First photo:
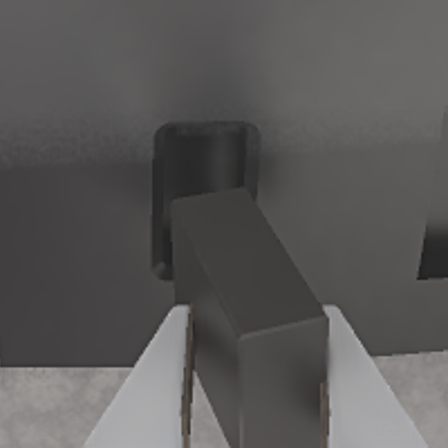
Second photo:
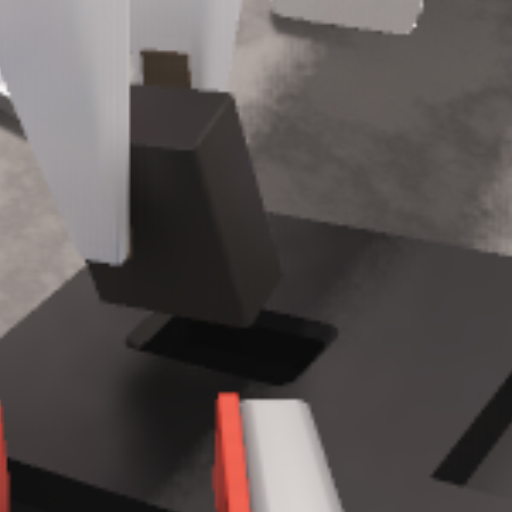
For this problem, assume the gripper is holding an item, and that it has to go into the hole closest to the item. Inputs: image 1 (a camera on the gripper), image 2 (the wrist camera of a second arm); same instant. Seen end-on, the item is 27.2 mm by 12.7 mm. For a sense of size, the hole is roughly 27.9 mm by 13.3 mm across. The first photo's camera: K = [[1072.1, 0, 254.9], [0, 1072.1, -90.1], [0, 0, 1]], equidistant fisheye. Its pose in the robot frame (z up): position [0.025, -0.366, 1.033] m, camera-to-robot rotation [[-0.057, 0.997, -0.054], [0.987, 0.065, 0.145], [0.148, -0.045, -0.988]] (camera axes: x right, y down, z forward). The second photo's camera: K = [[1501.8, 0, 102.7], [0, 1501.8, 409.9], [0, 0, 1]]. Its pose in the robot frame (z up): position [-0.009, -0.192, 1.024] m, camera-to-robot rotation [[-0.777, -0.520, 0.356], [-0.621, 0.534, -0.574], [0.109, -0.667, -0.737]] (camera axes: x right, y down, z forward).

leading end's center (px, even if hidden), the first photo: [210, 260]
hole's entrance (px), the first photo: [204, 205]
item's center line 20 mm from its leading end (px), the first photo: [250, 337]
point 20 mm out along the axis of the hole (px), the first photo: [217, 277]
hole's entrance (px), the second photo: [229, 336]
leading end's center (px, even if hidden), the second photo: [190, 288]
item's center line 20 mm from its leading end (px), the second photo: [157, 189]
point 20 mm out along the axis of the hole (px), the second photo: [212, 225]
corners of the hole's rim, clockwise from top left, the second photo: [134, 341], [180, 297], [329, 331], [284, 379]
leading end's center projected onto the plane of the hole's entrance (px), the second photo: [197, 330]
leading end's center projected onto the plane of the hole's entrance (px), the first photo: [205, 233]
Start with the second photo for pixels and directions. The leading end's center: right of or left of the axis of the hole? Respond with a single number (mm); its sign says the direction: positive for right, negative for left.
-4.8
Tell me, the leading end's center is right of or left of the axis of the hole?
left
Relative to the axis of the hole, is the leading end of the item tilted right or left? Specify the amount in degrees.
6.6° right
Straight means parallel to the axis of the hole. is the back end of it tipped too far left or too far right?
left
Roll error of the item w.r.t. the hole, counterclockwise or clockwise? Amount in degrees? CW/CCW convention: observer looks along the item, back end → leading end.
3.5° counterclockwise
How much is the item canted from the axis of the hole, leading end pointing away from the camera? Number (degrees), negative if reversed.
+9.1
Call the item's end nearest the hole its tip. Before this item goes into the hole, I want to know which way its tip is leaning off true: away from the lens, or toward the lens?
Away from the lens
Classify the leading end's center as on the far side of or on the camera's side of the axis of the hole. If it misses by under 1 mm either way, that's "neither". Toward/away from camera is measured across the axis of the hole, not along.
far side
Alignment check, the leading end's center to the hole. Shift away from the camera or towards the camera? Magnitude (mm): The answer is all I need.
3.2 mm towards
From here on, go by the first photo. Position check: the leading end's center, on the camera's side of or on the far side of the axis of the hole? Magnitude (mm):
5.8 mm to the far side
